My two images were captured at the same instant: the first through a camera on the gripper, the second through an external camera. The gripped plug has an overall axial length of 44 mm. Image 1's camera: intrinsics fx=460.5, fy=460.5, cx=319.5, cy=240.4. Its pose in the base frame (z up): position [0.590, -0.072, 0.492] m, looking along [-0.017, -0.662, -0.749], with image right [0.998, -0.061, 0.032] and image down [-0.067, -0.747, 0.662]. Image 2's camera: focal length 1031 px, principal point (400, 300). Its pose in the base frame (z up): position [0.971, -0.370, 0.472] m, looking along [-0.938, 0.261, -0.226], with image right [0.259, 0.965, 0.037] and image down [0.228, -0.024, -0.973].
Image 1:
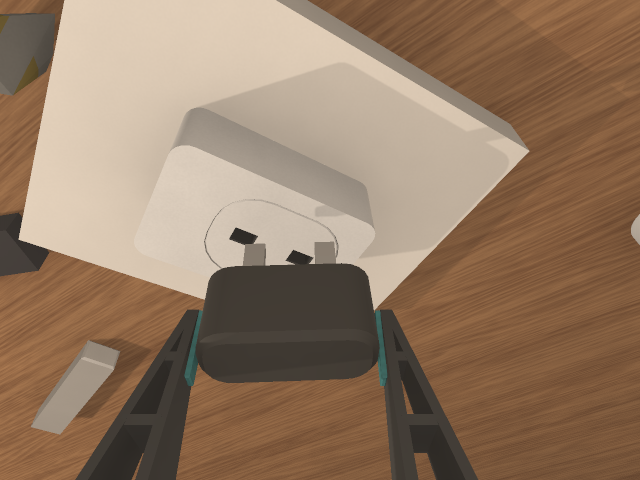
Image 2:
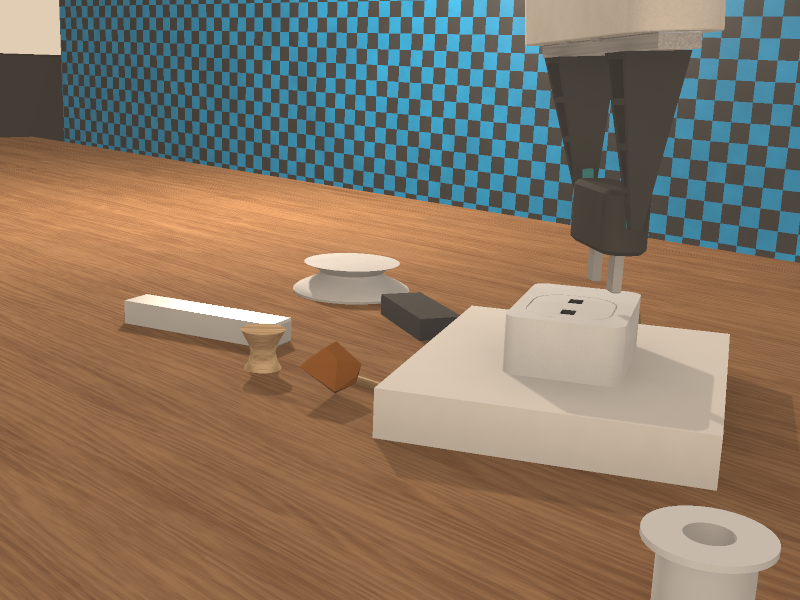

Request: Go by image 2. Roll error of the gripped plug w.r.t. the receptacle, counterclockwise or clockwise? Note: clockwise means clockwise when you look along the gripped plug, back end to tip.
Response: Counterclockwise

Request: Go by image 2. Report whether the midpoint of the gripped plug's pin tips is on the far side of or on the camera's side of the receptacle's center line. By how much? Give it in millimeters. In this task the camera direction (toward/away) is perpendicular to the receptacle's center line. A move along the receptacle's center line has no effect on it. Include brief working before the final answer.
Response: Image 2: tip at (603, 286), receptacle at (572, 306)
Image 1: tip at (290, 246), receptacle at (272, 248)
Let g be the gap along the axis, d the offset away from image 2's camera, and s the offset to the right in image 2
s ≈ 12.4 mm
In image 2 it looks 9.9 mm out along the axis: 0.97 g + 0.22 d = 9.9
In image 1 it looks 5.7 mm across the axis (right is positive): -0.96 d + 0.27 s = 5.7
Solving: g = 10.8 mm, d = -2.4 mm
=> 2.4 mm to the camera's side
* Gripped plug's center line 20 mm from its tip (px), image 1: (289, 292)
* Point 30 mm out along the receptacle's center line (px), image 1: (267, 314)
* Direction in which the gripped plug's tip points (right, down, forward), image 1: [-0.04, -0.66, 0.75]
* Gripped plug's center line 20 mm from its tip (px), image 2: (607, 239)
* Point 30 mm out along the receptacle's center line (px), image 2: (577, 238)
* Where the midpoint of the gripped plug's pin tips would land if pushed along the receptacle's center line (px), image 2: (601, 310)
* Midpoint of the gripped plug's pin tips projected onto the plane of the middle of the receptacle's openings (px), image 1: (290, 225)

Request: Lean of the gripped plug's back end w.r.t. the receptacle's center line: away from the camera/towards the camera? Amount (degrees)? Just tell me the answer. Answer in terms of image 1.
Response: 0 deg
